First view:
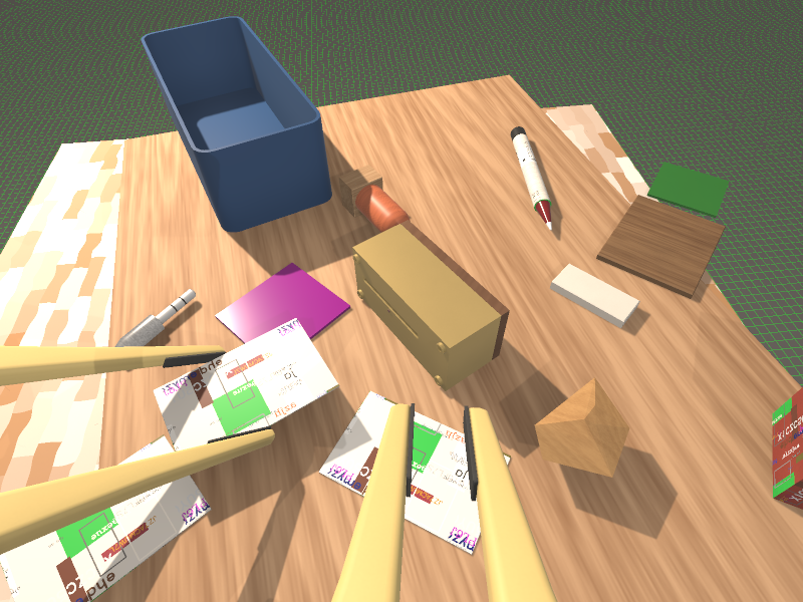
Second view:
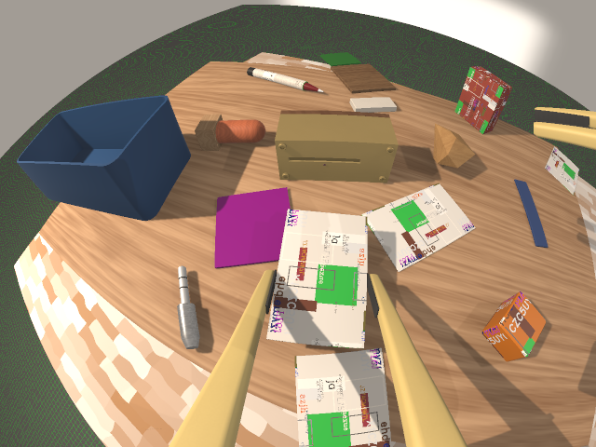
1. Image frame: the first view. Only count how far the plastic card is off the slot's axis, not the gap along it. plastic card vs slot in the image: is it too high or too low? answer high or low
low
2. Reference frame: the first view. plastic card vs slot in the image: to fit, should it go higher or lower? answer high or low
high
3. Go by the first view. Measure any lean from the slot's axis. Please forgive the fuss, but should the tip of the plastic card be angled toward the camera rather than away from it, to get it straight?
No
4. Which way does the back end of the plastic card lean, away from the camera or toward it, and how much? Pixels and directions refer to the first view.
Away from the camera, 4 degrees.
